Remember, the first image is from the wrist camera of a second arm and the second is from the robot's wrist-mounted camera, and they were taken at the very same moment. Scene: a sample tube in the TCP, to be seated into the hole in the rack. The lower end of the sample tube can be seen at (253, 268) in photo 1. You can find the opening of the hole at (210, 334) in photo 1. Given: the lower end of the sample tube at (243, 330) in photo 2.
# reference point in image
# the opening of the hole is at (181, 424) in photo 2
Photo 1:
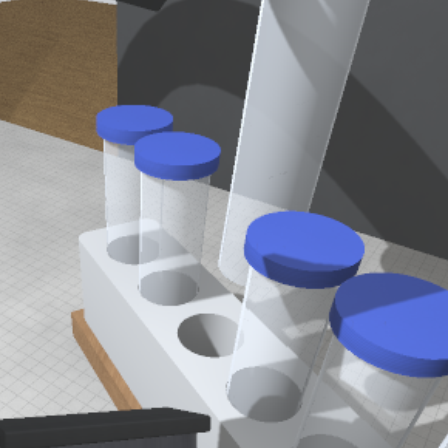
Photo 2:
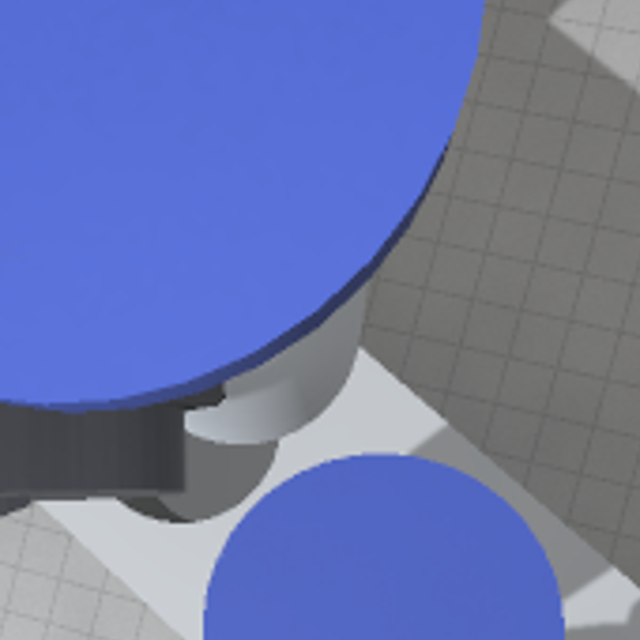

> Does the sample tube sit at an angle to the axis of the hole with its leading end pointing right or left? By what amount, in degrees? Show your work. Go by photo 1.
Leading end at (253, 268)
50 mm back along its center line: (283, 136)
If it were straight, that would be at (280, 134)
The difference has a component of 3.6 px right
At about 3.3 px/mm, that's 3.6 / 3.3 = 1.1 mm
Its back end leans asin(1.1 / 50) = 1° that way, so its leading end points left
=> left, 1 degree
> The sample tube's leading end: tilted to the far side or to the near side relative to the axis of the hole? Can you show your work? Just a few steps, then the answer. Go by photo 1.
If it were straight, the sample tube would be seen about 57° from end-on
It's seen about 55° from end-on
Its back end leans 57 - 55 = 2° to the near side, so its leading end points to the far side
=> far side
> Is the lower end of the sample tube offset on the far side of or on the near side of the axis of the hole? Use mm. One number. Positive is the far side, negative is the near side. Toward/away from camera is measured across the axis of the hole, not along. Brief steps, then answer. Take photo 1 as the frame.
Leading end at (253, 268), hole at (210, 334)
Gap along the axis ≈ 29.6 mm
Pushed straight in, it lands at (241, 328)
Its miss has a component of 10.8 px to the far side
Scale that way ≈ 1.56 px/mm
Offset = 10.8 / 1.56 = 6.9 mm
=> 6.9
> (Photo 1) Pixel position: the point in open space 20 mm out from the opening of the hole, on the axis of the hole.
(216, 295)
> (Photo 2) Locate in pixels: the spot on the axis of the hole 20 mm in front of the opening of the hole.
(160, 411)
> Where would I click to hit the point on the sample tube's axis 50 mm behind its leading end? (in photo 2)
(205, 261)
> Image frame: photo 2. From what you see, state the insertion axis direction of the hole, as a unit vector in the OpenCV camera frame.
[0.23, 0.01, 0.97]
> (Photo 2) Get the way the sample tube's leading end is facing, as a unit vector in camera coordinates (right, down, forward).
[0.20, -0.02, 0.98]
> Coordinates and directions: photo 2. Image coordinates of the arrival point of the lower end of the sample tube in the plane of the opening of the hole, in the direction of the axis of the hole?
(262, 361)
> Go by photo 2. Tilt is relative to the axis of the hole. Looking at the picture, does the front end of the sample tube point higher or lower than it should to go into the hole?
higher
